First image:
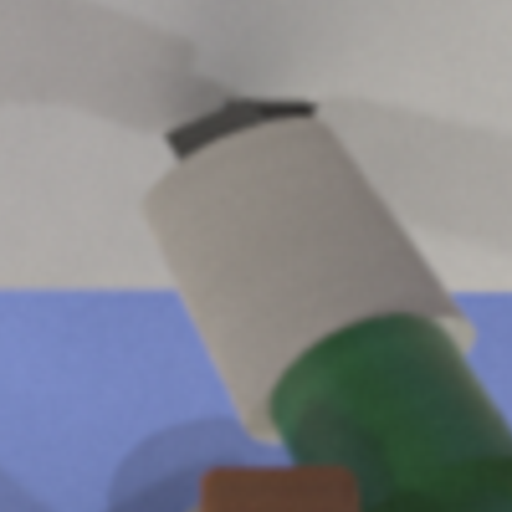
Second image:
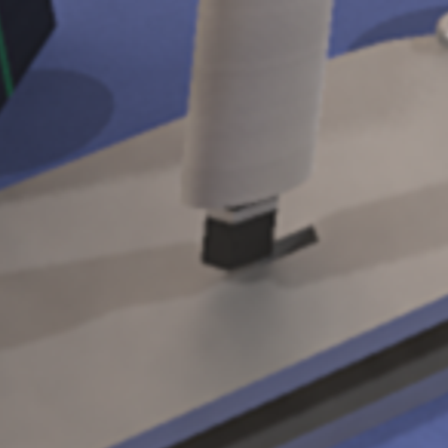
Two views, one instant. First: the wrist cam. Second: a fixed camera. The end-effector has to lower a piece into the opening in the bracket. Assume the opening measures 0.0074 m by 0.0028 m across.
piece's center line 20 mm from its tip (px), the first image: (296, 269)
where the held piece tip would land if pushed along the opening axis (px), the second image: (241, 268)
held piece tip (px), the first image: (211, 127)
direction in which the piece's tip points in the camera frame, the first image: [-0.28, -0.68, 0.68]
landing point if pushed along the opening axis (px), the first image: (211, 121)

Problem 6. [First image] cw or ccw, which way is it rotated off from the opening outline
ccw

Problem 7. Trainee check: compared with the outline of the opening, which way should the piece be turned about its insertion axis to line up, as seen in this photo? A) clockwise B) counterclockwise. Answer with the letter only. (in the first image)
A
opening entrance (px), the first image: (269, 117)
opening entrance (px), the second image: (283, 247)
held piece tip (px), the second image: (239, 258)

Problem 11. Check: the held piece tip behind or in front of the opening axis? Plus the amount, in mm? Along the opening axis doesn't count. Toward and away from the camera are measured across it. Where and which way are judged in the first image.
0.2 mm behind

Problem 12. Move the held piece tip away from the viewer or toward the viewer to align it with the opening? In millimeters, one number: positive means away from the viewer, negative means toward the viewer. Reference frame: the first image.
-0.2
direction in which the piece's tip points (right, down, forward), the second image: [-0.12, 0.96, 0.24]
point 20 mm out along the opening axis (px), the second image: (249, 44)
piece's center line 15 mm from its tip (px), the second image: (257, 95)

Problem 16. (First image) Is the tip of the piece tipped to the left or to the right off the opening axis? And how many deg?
16° left

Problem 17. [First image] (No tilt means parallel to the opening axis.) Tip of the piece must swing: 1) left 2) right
2

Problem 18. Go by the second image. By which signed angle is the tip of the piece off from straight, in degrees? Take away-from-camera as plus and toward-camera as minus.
-7°
